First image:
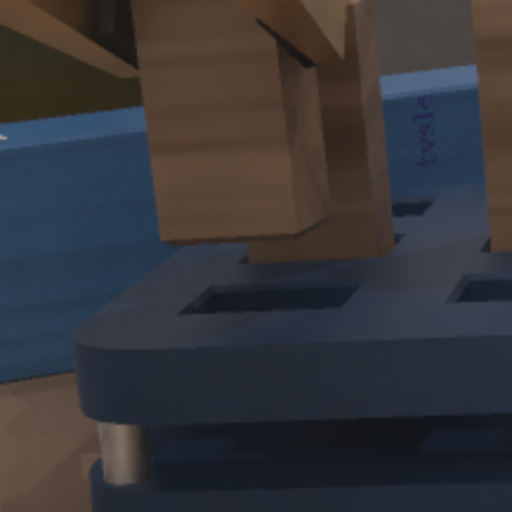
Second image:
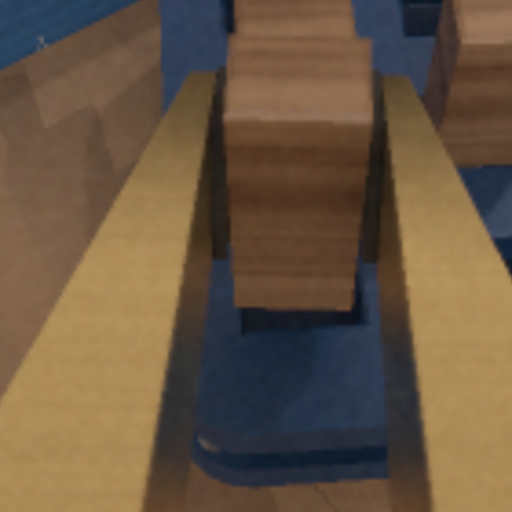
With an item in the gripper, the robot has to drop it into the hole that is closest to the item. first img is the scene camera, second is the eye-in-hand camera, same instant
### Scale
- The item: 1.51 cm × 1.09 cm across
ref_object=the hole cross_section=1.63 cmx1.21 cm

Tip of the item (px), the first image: [248, 234]
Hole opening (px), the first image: [273, 296]
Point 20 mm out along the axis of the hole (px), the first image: [254, 110]
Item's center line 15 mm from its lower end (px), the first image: [231, 92]
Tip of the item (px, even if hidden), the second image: [294, 274]
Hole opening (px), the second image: [302, 285]
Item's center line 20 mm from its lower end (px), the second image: [296, 195]
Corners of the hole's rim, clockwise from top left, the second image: [240, 249], [355, 243], [365, 322], [245, 329]
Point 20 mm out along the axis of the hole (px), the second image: [308, 214]
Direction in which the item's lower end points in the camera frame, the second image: [-0.01, 0.56, 0.83]
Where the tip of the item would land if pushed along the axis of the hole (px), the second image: [292, 297]
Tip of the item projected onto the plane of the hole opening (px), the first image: [255, 300]

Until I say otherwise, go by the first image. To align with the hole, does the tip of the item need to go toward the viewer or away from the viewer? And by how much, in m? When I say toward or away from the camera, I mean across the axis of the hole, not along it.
0.001 m away

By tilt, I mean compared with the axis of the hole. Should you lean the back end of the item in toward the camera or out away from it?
toward

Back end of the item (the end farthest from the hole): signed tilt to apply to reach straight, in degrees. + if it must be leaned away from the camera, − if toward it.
-2°

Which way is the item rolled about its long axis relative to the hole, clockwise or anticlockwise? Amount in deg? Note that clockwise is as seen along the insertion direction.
6° clockwise

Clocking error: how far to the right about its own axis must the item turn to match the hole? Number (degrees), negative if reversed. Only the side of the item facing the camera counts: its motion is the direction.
+6
